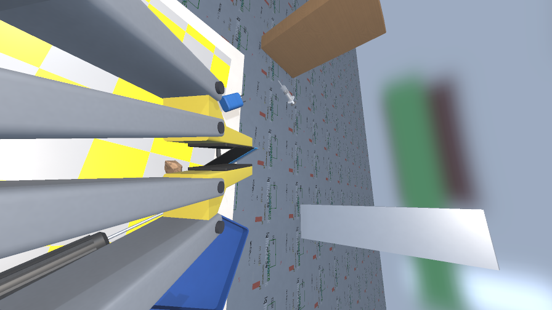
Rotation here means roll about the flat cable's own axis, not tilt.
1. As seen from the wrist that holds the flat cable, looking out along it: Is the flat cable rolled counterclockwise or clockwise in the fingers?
counterclockwise
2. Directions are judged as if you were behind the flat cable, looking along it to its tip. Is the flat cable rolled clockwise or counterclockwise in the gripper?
counterclockwise
